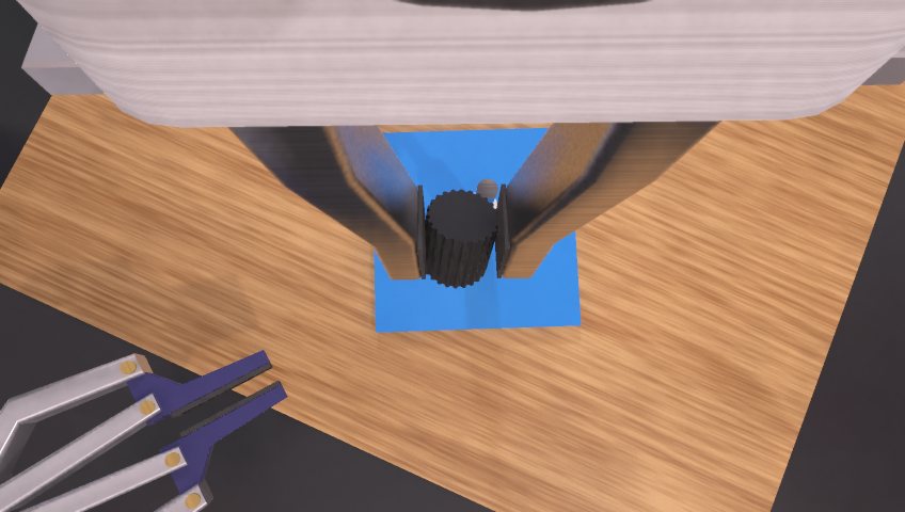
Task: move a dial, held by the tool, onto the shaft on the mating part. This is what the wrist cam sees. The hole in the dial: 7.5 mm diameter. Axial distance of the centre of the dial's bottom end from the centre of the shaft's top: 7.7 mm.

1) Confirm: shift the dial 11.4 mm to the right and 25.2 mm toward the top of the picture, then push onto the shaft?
No. Tilt the dial's tail end 6 degrees to the left and 32 degrees toward the bottom of the picture, pivoting on its bottom. Then make that move, and guide it straight on.
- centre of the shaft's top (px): [487, 189]
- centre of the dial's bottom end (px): [454, 261]
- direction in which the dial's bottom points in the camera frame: [-0.11, 0.61, 0.79]
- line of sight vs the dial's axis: 39 degrees
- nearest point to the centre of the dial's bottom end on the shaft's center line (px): [489, 183]
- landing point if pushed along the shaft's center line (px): [453, 263]
